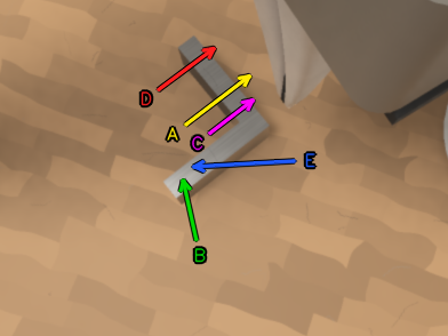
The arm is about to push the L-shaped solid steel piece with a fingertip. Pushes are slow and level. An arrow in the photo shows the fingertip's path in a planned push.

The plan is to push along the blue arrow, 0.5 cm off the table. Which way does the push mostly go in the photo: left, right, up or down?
left

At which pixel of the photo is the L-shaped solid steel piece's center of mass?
(217, 124)

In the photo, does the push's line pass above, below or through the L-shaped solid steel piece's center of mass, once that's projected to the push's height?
Below it

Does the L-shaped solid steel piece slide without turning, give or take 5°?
No
